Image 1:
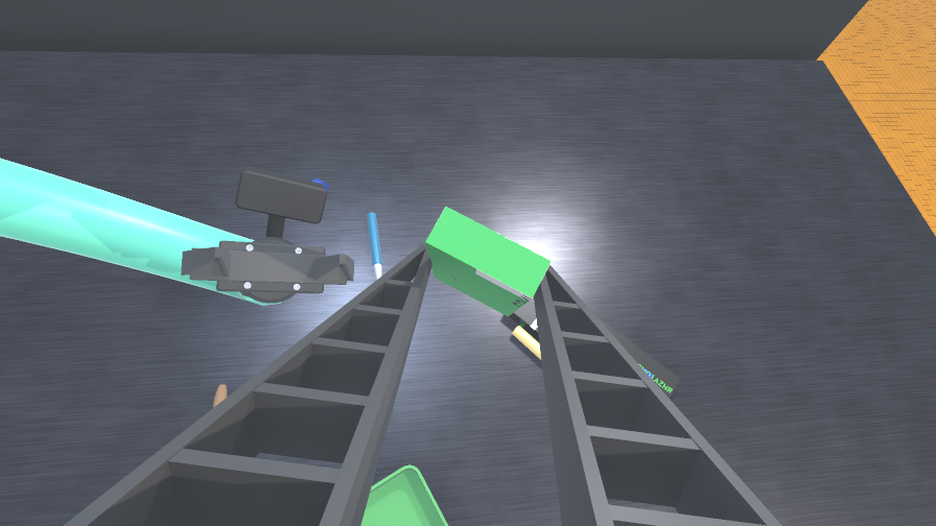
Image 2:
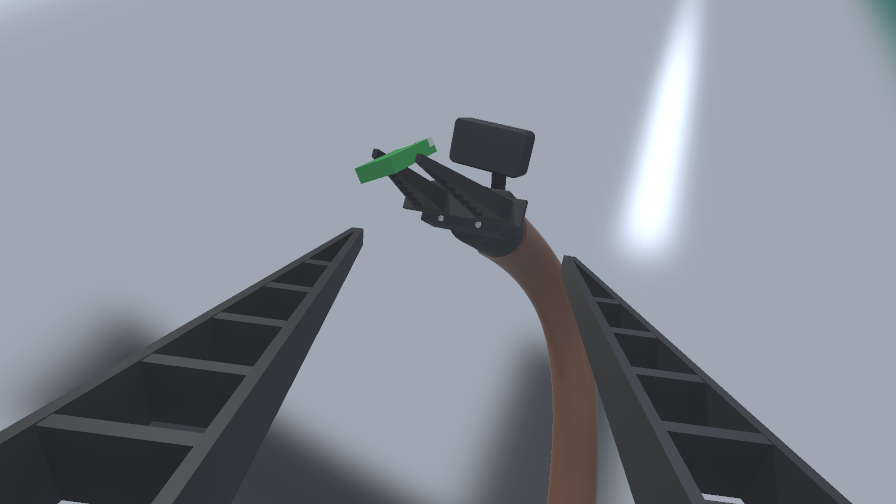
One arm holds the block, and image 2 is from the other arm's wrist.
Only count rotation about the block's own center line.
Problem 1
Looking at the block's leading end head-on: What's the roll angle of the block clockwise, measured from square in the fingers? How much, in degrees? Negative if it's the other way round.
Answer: -21

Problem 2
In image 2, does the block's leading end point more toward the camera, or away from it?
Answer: Toward

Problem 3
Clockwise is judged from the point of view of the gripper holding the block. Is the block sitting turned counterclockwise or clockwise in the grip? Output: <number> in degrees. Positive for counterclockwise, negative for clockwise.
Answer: -21

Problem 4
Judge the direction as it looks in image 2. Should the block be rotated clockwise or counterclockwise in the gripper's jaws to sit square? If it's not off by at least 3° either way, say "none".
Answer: Clockwise
